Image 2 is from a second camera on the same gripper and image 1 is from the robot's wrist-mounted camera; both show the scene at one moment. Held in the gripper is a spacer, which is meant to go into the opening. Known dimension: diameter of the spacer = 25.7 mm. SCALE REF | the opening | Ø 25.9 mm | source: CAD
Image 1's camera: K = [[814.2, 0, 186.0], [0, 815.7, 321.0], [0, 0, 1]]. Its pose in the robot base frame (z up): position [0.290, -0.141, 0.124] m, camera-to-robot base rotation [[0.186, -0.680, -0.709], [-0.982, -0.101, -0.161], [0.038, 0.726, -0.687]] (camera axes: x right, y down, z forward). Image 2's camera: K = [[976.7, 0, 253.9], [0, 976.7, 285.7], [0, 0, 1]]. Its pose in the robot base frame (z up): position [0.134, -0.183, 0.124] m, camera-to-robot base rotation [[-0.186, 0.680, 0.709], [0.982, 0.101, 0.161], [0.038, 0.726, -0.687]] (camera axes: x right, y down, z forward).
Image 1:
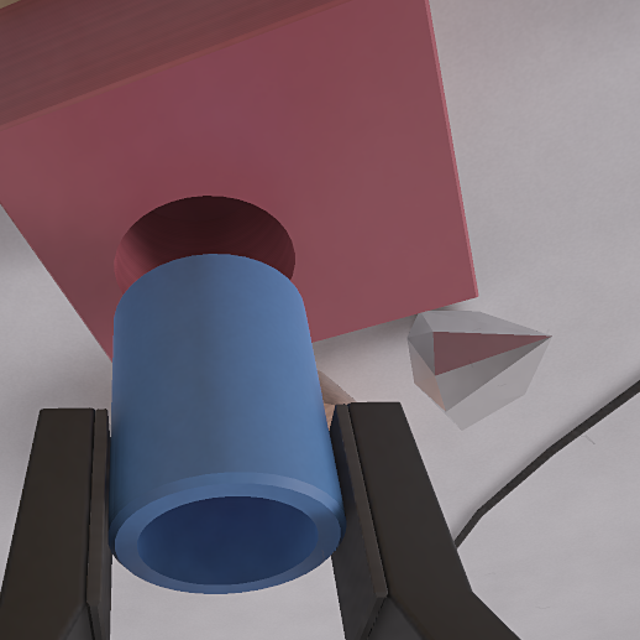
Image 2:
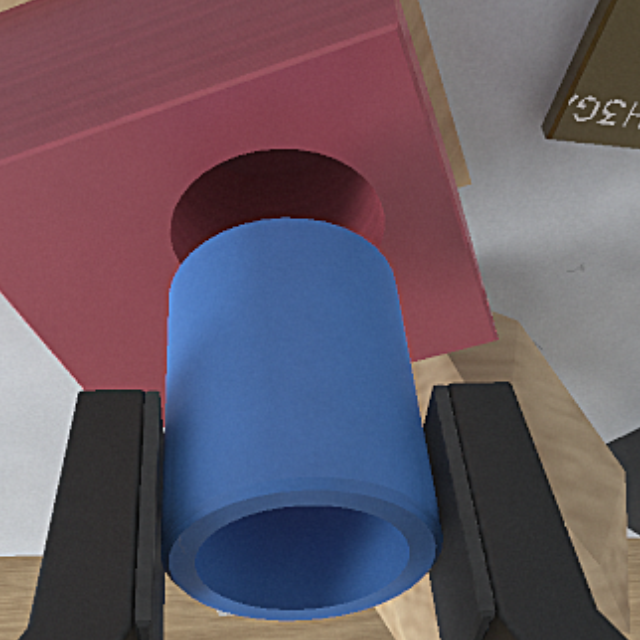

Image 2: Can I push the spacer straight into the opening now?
Yes. It's lined up and straight, so guide it straight in.
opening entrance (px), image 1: (204, 268)
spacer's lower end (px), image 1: (209, 325)
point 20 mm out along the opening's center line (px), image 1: (213, 375)
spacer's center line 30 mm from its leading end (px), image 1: (226, 527)
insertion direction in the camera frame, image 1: [-0.04, -0.73, 0.69]
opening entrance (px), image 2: (277, 233)
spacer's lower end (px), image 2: (282, 301)
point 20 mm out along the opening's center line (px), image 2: (287, 362)
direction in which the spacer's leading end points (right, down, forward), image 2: [-0.04, -0.72, 0.69]
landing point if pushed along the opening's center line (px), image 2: (277, 233)
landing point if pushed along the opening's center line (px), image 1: (205, 268)
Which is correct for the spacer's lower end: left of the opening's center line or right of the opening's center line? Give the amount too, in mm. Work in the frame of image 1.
0.0 mm
